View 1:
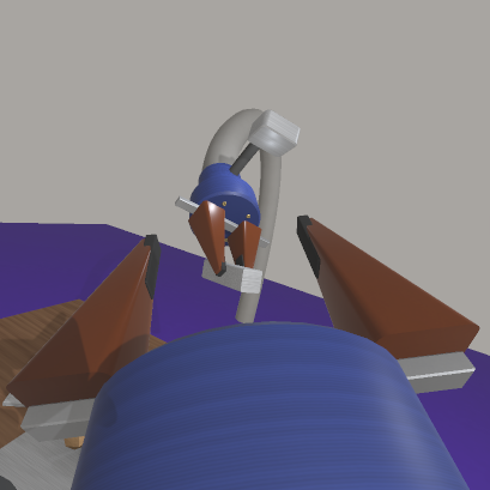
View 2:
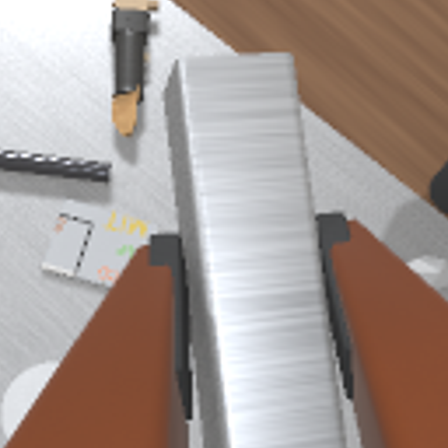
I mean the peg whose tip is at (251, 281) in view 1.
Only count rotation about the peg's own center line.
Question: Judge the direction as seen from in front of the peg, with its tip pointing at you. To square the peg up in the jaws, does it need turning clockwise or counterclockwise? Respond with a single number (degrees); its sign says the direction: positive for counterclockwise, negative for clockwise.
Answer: -13.7
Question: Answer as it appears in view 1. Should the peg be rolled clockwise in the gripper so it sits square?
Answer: yes
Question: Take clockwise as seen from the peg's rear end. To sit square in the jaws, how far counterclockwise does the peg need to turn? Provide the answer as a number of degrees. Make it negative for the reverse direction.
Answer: 13.7
